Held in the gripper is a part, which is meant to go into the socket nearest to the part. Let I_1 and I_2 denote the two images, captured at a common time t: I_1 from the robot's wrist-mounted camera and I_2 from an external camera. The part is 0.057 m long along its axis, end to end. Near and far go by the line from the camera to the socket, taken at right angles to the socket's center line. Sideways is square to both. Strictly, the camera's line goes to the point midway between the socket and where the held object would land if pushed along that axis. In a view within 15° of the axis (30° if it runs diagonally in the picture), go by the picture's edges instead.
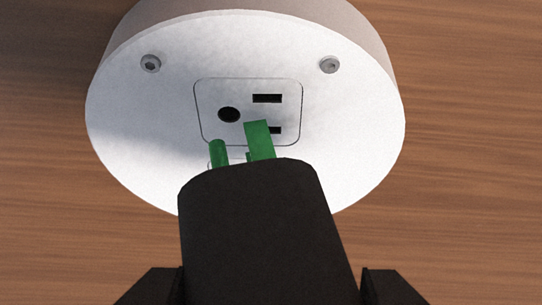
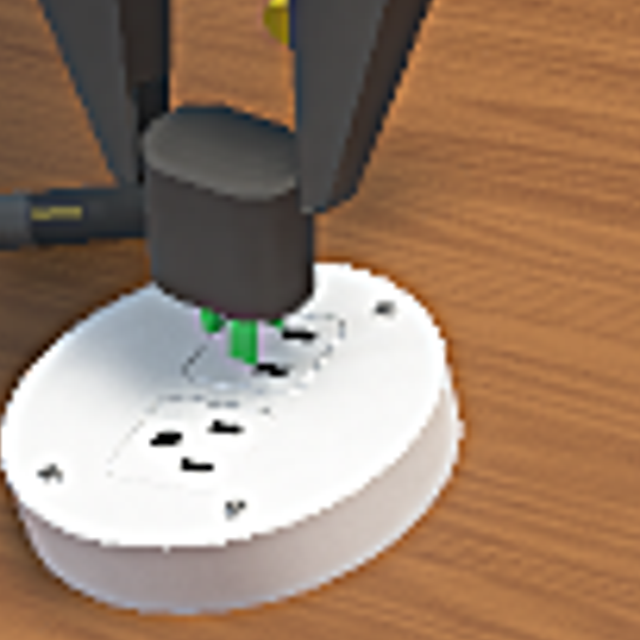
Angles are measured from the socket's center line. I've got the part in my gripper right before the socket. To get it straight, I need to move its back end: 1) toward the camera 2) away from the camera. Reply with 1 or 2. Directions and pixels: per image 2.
2
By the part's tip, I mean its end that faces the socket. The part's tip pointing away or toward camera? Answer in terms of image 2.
away
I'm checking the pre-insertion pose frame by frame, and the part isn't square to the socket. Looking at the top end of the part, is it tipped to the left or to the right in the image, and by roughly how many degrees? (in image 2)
To the right, about 10°
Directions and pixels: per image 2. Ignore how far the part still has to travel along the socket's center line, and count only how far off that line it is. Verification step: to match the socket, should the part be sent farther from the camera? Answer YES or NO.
YES
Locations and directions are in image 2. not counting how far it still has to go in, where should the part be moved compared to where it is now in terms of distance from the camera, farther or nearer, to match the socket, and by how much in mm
farther, 0.8 mm
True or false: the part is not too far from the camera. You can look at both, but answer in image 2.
True
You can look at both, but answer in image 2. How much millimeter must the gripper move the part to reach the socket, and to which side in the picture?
5.0 mm to the right
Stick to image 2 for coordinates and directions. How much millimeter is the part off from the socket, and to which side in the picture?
5.0 mm to the left
